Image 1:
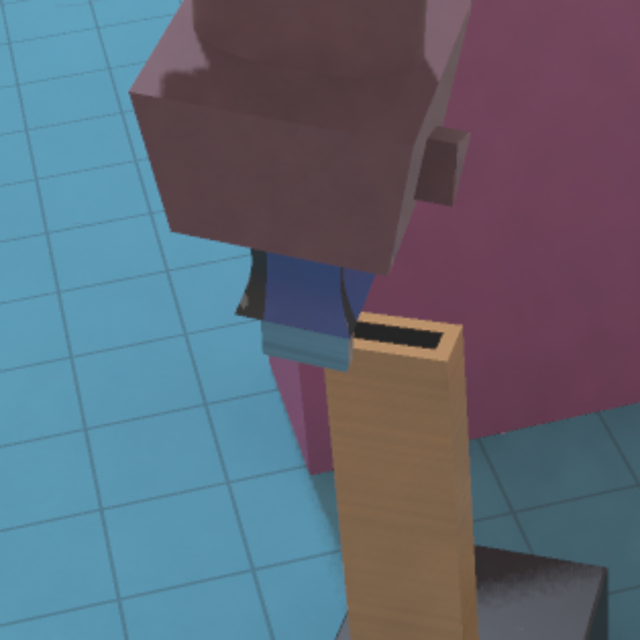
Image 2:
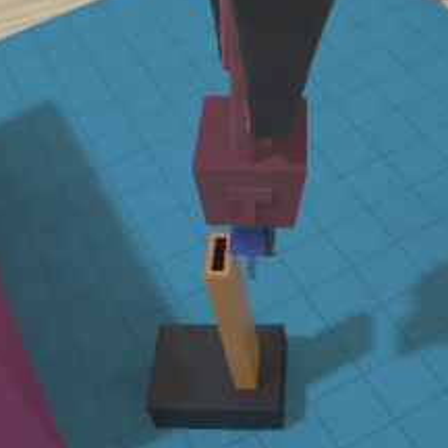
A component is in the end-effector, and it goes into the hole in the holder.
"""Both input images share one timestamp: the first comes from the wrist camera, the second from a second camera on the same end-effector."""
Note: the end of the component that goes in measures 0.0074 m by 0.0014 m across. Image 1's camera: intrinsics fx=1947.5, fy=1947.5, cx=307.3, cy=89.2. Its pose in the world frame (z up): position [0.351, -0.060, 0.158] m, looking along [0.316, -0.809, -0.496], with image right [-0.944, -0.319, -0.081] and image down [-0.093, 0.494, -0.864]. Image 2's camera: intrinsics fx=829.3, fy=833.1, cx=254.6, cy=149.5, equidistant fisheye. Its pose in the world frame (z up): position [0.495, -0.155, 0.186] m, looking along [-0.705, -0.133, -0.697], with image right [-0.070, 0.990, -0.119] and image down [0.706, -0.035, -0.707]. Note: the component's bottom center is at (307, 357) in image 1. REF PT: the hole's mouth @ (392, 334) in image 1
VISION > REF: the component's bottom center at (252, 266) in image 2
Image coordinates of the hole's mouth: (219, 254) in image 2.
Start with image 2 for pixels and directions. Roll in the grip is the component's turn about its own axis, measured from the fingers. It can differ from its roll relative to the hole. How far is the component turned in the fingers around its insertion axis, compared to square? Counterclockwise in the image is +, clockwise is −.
-17°

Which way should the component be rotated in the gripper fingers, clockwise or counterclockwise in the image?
Counterclockwise

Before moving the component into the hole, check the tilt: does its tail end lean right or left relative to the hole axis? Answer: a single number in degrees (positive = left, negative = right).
-8

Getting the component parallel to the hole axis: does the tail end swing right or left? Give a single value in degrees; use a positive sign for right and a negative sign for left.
-8

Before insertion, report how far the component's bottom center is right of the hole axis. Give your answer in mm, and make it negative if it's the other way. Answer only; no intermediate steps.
+6

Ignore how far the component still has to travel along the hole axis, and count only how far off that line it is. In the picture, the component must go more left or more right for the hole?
More left

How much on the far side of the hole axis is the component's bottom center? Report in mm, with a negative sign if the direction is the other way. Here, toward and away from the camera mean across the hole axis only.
-7

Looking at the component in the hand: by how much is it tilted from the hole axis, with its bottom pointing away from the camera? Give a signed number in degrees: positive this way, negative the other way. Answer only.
-5

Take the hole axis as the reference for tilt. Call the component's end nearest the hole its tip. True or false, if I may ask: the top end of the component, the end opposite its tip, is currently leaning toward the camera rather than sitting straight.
False

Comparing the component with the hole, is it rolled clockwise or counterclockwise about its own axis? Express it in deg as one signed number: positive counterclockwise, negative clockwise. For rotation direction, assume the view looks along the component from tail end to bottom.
+2

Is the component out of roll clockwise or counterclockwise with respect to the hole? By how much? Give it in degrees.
2° counterclockwise
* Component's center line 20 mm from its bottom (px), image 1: (307, 171)
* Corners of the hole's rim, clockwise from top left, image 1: (349, 319), (443, 332), (436, 349), (340, 336)
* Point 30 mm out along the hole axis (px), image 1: (369, 22)
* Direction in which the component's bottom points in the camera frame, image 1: [0.00, 0.79, 0.62]
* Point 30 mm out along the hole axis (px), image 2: (193, 147)
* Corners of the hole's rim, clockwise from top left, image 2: (215, 238), (227, 237), (223, 270), (211, 271)
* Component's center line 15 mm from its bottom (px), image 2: (252, 208)
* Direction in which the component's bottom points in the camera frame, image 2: [0.00, 0.79, 0.62]
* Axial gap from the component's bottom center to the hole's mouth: 2 mm
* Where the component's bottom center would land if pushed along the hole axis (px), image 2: (254, 273)
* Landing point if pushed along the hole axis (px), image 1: (309, 380)

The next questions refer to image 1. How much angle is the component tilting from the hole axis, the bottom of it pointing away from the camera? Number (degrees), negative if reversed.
+8
